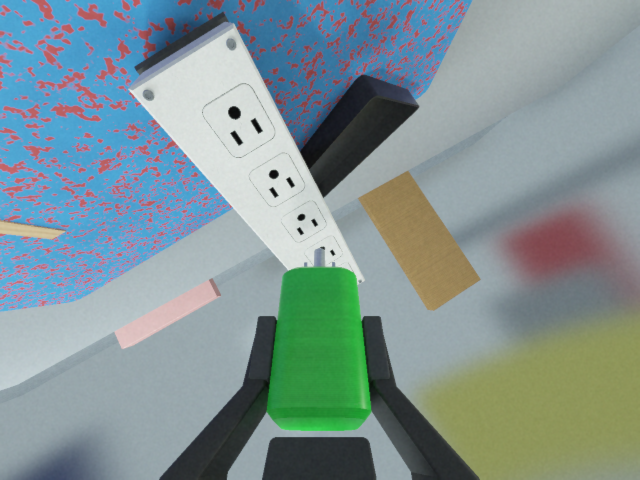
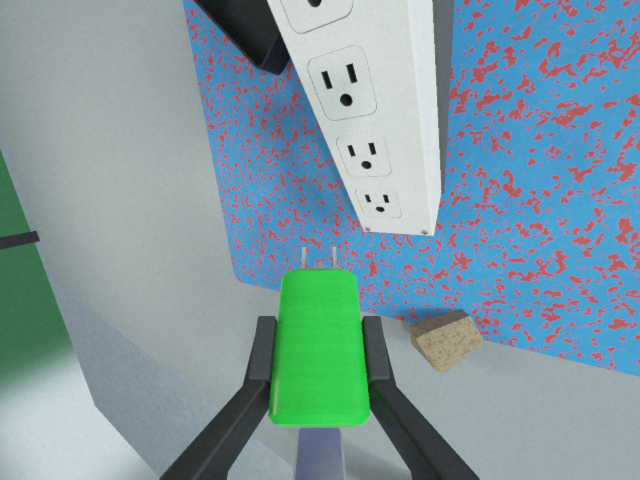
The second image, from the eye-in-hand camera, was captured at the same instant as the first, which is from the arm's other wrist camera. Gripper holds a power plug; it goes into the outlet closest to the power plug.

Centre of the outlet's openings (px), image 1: x=278, y=181
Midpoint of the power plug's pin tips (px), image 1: x=319, y=258
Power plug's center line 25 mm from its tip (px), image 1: x=319, y=310
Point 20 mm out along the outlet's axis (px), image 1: x=286, y=197
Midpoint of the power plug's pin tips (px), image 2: x=319, y=257
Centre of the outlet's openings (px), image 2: x=363, y=157
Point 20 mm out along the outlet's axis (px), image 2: x=354, y=181
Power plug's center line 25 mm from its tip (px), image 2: x=319, y=310
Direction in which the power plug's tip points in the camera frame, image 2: [0.00, -0.79, 0.61]
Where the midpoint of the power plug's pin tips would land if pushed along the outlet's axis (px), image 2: x=362, y=152
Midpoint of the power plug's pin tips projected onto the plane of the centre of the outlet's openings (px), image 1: x=281, y=185
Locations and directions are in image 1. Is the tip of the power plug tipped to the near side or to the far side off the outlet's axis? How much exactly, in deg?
1° to the near side
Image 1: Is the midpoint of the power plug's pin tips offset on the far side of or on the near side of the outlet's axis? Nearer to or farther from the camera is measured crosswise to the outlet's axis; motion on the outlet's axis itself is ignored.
Far side
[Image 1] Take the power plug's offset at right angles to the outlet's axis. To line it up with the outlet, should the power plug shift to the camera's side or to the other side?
the camera's side
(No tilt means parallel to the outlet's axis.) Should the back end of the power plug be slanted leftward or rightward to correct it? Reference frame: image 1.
It should be slanted rightward.
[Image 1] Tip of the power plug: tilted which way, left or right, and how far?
22° to the right
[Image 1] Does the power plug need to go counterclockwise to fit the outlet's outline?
Yes
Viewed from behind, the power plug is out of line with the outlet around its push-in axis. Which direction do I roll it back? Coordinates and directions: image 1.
Counterclockwise
